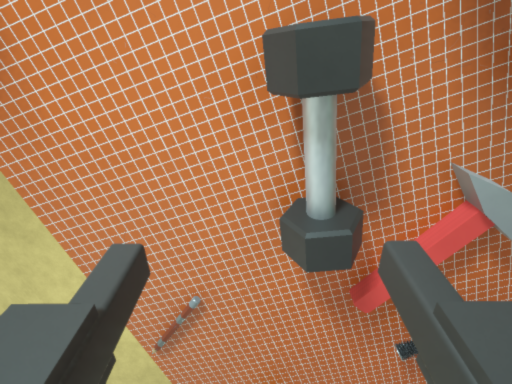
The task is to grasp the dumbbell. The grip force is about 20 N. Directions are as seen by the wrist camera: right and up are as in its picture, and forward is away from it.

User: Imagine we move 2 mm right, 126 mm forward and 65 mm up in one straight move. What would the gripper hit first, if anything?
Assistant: The dumbbell
